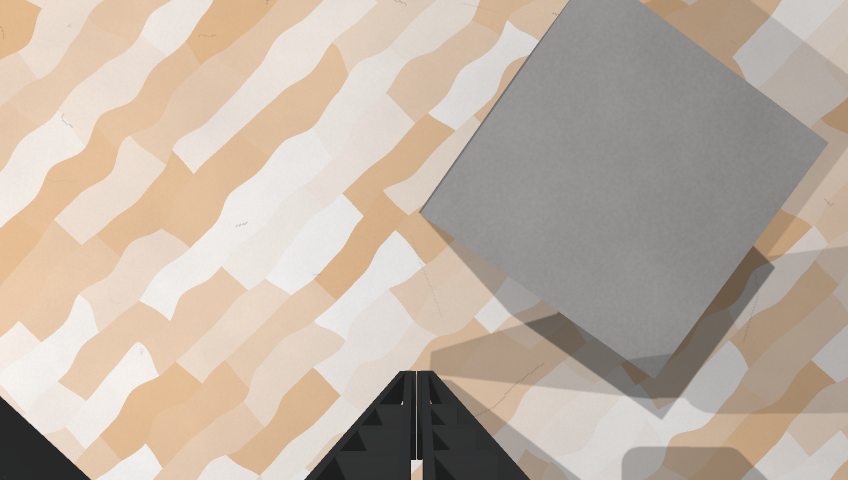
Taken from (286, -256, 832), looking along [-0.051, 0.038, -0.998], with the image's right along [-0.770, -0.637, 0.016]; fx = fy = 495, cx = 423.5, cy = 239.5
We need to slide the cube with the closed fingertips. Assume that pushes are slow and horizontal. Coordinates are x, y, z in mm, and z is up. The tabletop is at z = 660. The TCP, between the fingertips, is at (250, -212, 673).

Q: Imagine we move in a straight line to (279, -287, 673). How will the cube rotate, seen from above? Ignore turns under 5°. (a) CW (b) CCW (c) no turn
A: a

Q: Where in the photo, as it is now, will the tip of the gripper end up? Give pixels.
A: (497, 148)

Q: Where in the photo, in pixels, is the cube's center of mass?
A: (577, 185)
